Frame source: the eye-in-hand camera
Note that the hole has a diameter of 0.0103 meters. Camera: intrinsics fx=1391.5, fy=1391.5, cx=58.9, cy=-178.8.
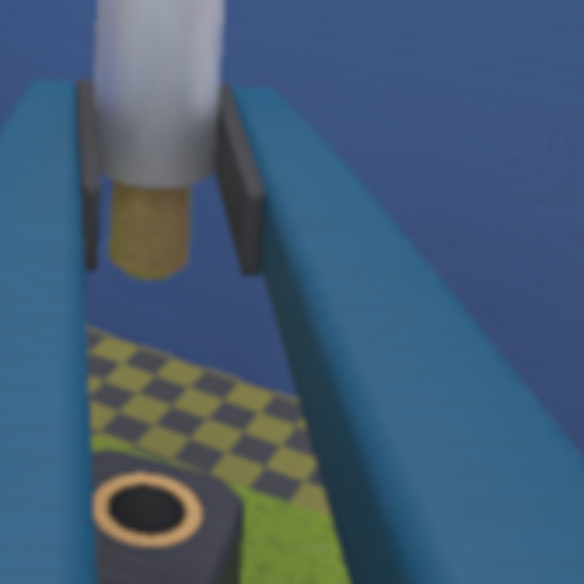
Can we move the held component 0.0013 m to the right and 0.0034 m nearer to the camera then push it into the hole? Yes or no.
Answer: Yes. It's already straight, so go ahead.

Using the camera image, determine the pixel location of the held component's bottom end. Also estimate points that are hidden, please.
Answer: (148, 266)

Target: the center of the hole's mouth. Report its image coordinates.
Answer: (146, 509)

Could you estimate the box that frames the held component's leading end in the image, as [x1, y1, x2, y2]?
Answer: [120, 253, 176, 280]

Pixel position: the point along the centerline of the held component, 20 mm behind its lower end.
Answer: (155, 115)

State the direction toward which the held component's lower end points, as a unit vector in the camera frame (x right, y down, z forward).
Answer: [-0.03, 0.99, 0.17]

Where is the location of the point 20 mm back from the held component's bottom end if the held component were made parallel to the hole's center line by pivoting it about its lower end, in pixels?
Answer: (155, 115)

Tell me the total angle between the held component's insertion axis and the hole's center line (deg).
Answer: 0
